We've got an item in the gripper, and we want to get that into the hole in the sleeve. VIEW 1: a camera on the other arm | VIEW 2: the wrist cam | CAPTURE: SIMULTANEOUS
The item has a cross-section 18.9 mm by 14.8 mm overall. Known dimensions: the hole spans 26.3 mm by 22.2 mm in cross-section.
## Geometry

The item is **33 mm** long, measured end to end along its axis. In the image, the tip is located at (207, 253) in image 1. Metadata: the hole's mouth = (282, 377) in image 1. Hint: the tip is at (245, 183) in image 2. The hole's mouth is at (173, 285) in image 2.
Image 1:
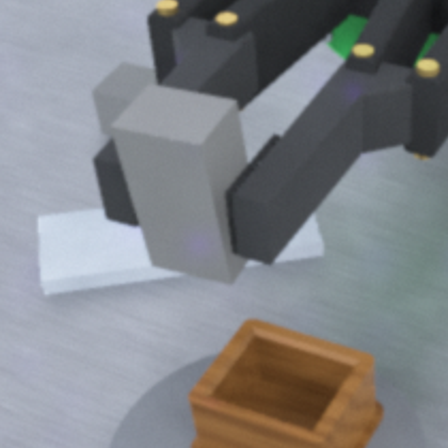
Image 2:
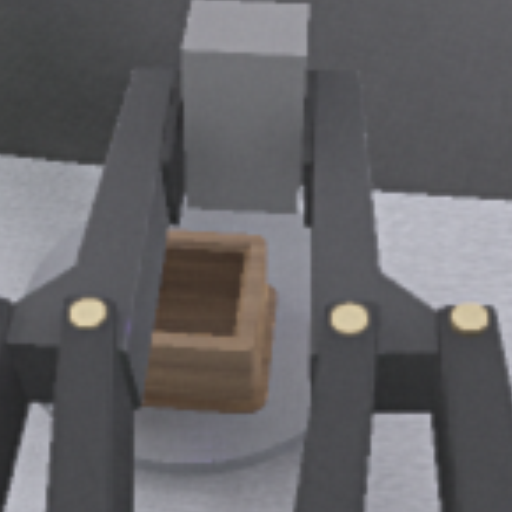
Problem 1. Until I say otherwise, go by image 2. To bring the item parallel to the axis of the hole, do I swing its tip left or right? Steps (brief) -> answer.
Tip at (245, 183)
30 mm back along its center line: (246, 41)
If it were straight, that would be at (239, 45)
The difference has a component of 8.0 px right
At about 6.37 px/mm, that's 8.0 / 6.37 = 1.3 mm
Its rear end leans asin(1.3 / 30) = 2° that way, so its tip points left
So: right

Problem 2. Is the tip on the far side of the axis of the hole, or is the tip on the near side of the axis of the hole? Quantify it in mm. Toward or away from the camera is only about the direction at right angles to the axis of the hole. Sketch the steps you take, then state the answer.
Image 2: tip at (245, 183), hole at (173, 285)
Image 1: tip at (207, 253), hole at (282, 377)
Let g be the gap along the axis, d the offset away from image 2's camera, and s the offset to the right in image 2
s ≈ 14.9 mm
In image 2 it looks 16.3 mm out along the axis: 0.65 g + 0.76 d - 0.04 s = 16.3
In image 1 it looks 27.5 mm out along the axis: 0.71 g - 0.66 d + 0.25 s = 27.5
Solving: g = 30.2 mm, d = -3.6 mm
So: 3.6 mm to the near side

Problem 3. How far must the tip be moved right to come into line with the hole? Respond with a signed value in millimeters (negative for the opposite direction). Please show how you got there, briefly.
Tip at (245, 183), hole at (173, 285)
Gap along the axis ≈ 30.0 mm
Pushed straight in, it lands at (250, 292)
Its miss has a component of 76.0 px right
Scale that way ≈ 5.11 px/mm
Offset = 76.0 / 5.11 = 14.9 mm
So: -14.9

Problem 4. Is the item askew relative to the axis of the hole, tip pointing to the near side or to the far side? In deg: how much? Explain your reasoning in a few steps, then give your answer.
Tip at (245, 183)
30 mm back along its center line: (246, 41)
If it were straight, that would be at (239, 45)
The difference has a component of 3.0 px to the far side
At about 3.74 px/mm, that's 3.0 / 3.74 = 0.8 mm
Its rear end leans asin(0.8 / 30) = 2° that way, so its tip points to the near side
So: 2° to the near side
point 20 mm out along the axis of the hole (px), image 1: (274, 311)
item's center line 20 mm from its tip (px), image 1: (188, 172)
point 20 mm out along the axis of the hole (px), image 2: (164, 214)
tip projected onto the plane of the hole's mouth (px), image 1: (225, 357)

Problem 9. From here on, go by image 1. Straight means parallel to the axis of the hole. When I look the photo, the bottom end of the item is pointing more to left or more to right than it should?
right

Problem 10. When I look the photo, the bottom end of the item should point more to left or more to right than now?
left
